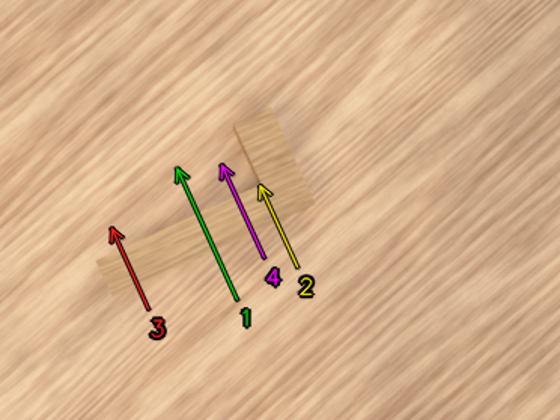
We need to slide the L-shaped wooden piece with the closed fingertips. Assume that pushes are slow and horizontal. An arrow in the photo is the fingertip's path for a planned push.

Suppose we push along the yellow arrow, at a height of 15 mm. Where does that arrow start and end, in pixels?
From (297, 267) to (260, 186)

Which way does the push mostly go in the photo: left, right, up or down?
up

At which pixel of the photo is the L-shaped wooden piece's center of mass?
(219, 212)

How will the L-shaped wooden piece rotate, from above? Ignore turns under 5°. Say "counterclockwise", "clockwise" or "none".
counterclockwise
